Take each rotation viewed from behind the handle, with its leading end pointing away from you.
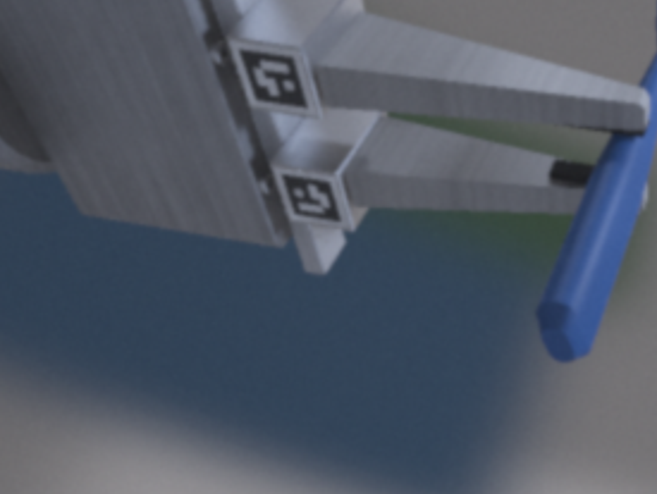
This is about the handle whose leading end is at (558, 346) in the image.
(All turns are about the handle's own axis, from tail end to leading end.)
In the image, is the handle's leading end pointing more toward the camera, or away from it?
Toward

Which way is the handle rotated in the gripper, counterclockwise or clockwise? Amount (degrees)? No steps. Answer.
Clockwise, 17°

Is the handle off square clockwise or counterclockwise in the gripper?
Clockwise
